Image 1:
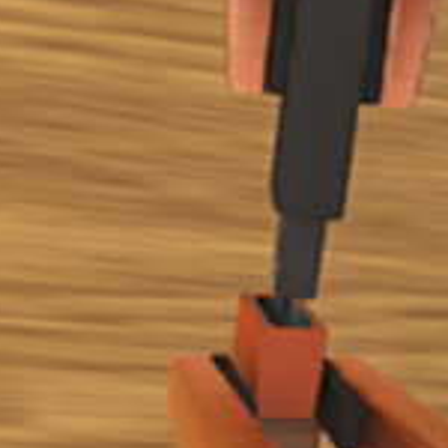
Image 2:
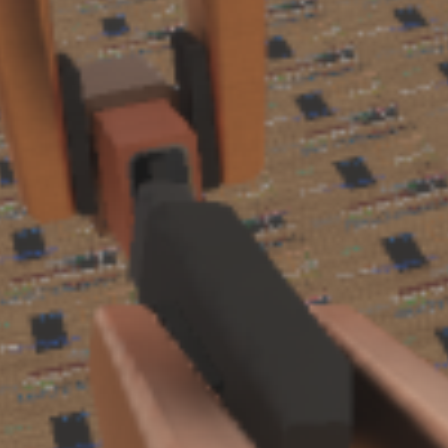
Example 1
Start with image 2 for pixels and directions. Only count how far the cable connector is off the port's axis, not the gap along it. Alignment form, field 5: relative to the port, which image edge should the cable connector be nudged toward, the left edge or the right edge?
Right edge

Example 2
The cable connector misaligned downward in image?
Yes

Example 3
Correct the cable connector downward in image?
No

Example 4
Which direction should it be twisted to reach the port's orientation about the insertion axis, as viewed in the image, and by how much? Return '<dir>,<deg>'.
counterclockwise,13
